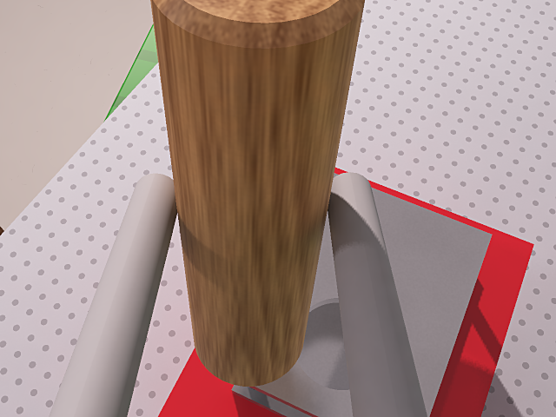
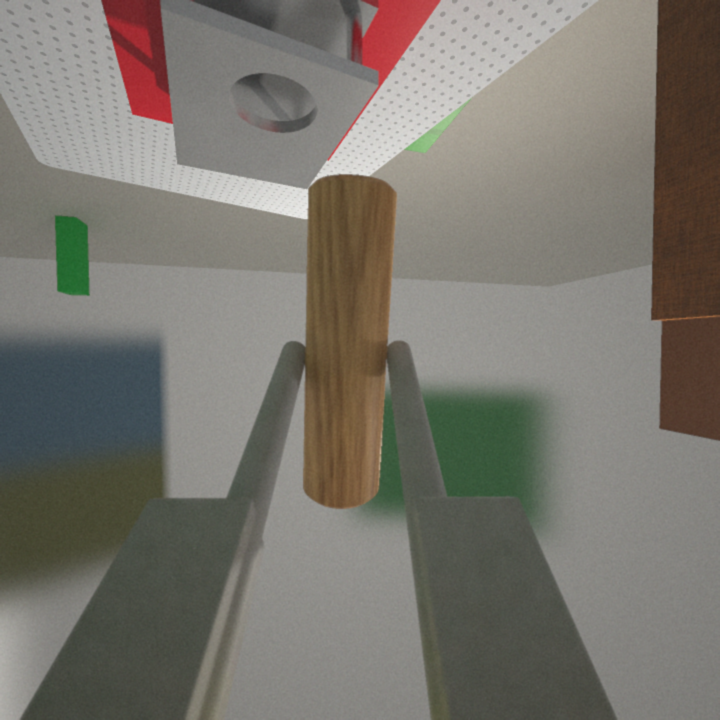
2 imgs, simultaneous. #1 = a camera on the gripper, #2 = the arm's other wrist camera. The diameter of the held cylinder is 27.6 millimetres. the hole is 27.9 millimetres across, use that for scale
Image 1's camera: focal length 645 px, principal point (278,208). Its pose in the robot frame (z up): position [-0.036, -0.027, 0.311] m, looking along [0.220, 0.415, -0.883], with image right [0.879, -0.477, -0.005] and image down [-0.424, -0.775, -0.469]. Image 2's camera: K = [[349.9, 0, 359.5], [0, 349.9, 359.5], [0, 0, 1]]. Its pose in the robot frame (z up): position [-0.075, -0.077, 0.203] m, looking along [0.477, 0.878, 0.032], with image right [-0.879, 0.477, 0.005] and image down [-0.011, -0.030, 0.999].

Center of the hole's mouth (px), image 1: (340,342)
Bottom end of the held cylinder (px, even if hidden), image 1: (249,337)
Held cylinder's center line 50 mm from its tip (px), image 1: (252,219)
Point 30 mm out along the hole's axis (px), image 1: (350,308)
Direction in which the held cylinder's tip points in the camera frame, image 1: [-0.05, 0.61, 0.79]
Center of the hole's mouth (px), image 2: (274,106)
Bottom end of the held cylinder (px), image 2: (353,186)
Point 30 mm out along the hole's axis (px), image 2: (275,199)
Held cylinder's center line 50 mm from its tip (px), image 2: (346,345)
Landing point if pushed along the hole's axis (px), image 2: (352,90)
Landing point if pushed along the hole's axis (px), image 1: (253,366)
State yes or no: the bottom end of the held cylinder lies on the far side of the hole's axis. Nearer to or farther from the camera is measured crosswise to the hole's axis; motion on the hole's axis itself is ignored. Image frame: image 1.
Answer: No
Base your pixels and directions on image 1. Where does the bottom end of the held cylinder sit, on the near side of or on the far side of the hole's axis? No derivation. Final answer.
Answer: Near side
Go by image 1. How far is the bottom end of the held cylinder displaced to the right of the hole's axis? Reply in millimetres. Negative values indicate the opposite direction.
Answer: -25
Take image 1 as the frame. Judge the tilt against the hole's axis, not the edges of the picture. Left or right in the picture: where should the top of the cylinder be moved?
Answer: Left
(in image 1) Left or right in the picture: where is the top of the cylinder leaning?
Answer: Right
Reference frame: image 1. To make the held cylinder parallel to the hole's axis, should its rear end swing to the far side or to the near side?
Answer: Near side
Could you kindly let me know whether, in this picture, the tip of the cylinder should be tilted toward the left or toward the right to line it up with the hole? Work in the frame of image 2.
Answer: The tip should be tilted toward the left.
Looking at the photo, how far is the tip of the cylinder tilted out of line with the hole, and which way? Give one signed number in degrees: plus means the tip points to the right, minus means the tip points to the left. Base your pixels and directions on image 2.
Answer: 2°
